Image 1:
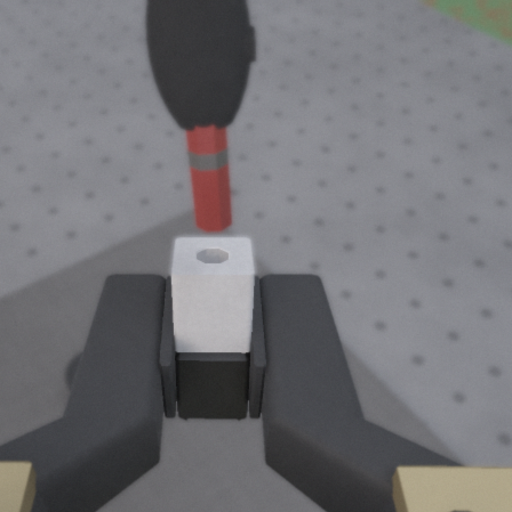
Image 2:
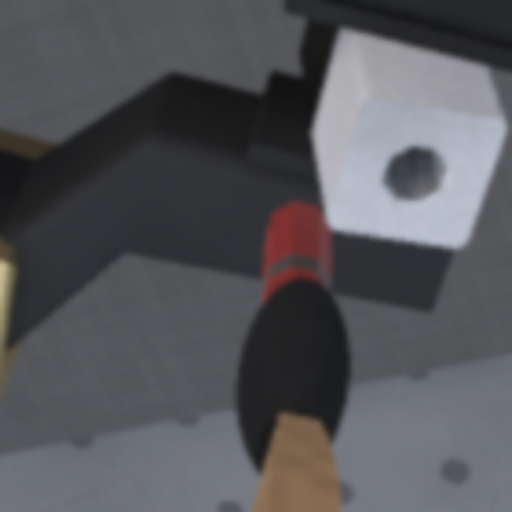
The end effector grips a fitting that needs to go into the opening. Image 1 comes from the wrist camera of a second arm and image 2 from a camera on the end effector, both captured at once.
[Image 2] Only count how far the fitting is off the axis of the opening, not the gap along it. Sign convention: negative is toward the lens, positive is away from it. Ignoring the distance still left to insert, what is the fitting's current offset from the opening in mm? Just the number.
-3.7

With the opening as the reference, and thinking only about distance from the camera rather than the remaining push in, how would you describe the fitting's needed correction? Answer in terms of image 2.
Further from the camera

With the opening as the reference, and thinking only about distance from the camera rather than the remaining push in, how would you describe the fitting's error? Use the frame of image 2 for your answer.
Closer to the camera than the target

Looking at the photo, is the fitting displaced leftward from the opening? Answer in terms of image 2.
Yes

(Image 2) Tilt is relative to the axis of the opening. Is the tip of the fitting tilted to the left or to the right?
The tip is tilted to the right.

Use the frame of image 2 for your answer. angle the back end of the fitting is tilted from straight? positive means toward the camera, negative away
+7°

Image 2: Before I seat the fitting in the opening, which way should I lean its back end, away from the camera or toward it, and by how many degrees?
Away from the camera, by 7 degrees.
